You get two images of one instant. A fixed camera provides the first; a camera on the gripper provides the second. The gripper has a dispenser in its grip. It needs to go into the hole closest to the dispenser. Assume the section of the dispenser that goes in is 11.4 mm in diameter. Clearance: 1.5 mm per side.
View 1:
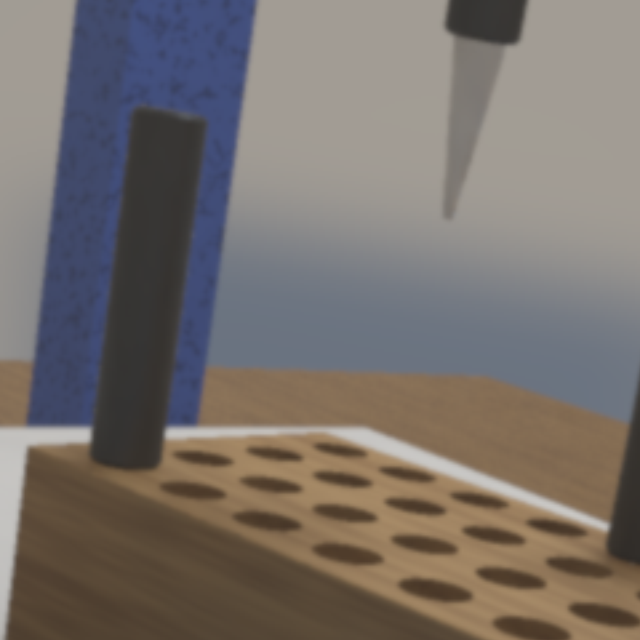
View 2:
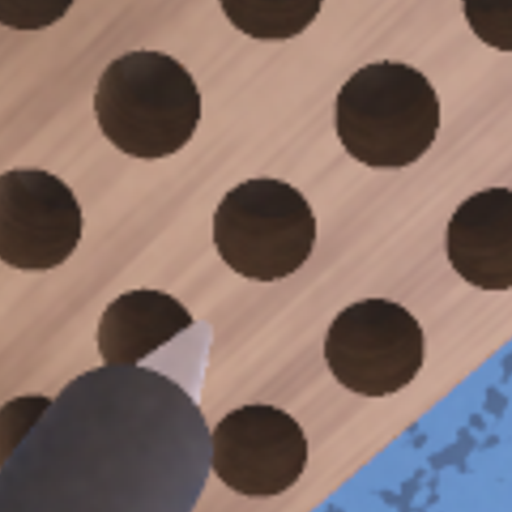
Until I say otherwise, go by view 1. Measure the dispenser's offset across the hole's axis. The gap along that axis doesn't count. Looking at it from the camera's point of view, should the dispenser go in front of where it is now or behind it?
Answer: behind

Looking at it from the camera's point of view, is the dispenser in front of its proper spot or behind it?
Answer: front

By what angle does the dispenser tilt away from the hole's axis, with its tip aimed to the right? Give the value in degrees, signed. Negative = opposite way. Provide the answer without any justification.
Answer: -1

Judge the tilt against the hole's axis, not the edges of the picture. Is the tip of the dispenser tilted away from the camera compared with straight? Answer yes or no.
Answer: yes

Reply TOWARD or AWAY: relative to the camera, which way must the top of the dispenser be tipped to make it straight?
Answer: AWAY
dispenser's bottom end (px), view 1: [447, 218]
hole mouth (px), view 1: [415, 506]
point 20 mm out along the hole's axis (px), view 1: [430, 419]
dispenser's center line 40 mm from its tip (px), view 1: [483, 26]
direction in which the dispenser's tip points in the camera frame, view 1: [-0.18, 0.92, 0.34]
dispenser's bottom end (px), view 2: [201, 330]
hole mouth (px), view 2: [264, 230]
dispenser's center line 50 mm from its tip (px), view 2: [100, 490]
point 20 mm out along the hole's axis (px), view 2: [259, 266]
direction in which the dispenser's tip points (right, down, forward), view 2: [0.12, -0.45, 0.89]
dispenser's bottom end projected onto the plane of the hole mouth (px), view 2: [229, 197]
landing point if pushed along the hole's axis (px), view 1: [397, 508]

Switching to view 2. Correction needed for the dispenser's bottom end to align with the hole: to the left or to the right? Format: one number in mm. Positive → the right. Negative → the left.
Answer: 5

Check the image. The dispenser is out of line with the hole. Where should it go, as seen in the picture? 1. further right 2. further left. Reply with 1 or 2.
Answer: 1

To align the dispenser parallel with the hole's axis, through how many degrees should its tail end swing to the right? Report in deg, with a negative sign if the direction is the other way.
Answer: 7

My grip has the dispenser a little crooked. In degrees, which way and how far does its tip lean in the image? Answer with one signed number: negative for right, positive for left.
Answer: -7°
